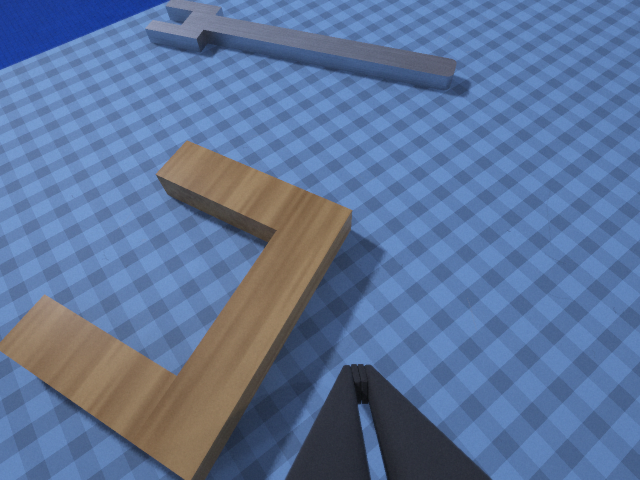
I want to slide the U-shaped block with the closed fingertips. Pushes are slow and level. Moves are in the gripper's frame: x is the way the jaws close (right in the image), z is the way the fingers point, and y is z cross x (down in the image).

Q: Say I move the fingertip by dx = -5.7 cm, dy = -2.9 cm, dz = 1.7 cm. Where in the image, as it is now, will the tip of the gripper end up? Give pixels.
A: (222, 296)

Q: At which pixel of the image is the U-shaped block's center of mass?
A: (211, 290)

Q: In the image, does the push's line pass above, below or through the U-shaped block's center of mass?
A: Through it

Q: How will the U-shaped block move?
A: It slides along with almost no turn.
